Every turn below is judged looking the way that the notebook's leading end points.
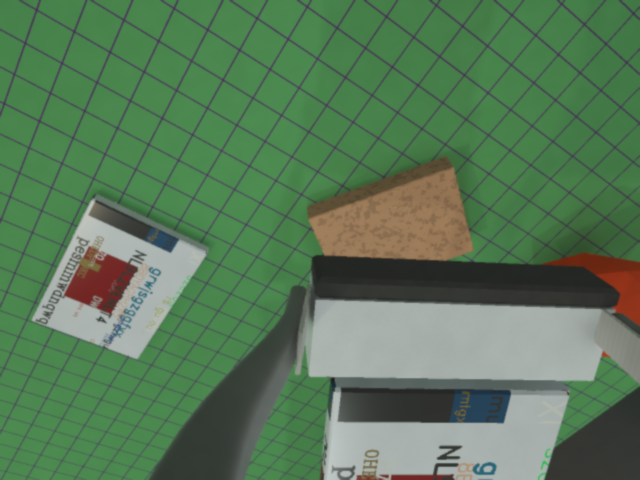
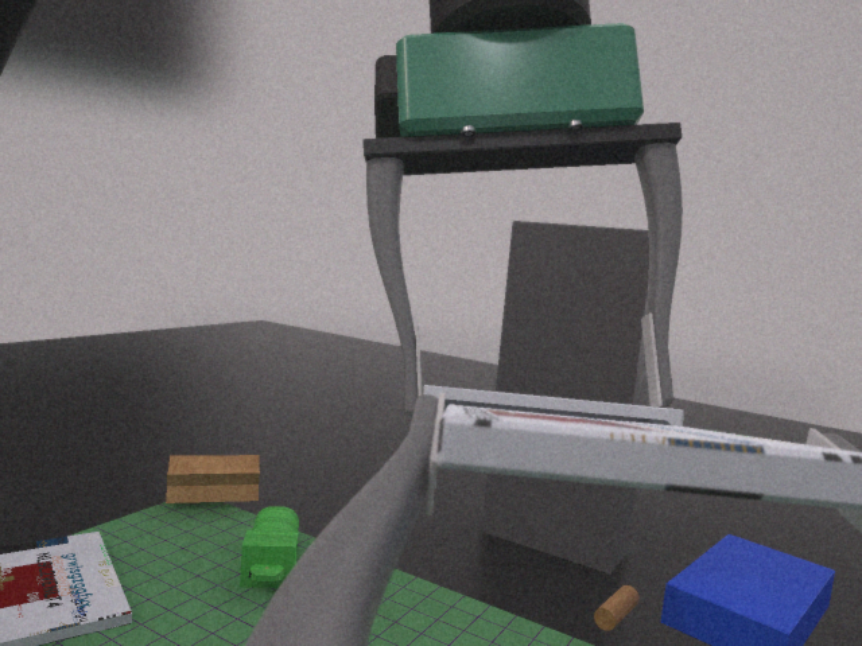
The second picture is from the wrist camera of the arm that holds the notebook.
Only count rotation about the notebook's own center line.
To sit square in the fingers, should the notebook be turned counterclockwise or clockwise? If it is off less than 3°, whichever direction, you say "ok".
ok
